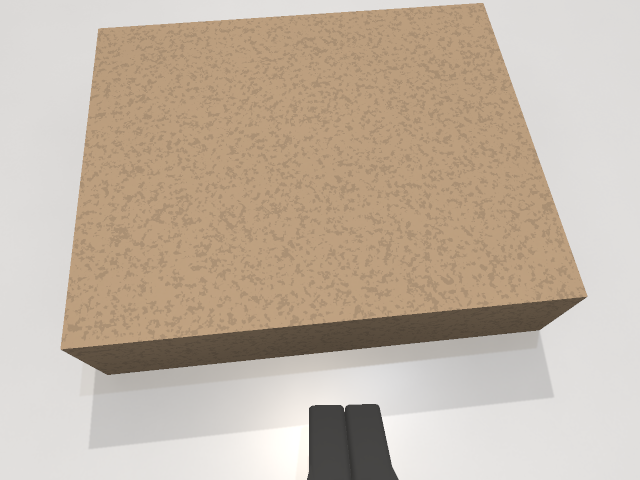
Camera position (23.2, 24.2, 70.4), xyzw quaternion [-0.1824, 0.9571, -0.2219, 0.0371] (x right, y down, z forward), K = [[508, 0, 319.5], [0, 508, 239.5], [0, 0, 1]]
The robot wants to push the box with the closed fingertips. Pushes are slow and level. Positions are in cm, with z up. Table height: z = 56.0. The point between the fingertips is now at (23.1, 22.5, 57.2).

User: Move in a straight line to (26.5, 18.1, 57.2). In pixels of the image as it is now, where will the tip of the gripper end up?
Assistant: (287, 225)

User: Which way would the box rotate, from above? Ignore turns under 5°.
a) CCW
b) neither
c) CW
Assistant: c

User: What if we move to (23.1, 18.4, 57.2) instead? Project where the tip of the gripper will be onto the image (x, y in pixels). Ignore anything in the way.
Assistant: (394, 276)

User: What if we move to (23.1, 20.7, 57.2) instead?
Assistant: (368, 350)
